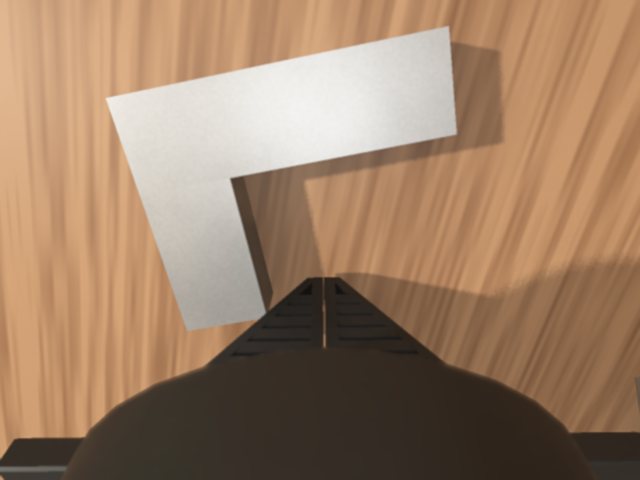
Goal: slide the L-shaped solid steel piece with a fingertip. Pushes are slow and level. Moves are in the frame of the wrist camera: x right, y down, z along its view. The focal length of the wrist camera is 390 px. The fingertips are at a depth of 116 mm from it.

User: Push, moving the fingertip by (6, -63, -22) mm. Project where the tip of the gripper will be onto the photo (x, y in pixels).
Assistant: (351, 43)

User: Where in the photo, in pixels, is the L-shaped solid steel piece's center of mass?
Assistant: (260, 164)

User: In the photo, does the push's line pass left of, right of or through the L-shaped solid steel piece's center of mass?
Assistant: Right of it

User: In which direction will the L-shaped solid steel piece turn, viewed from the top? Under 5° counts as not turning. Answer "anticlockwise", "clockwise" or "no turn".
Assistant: anticlockwise
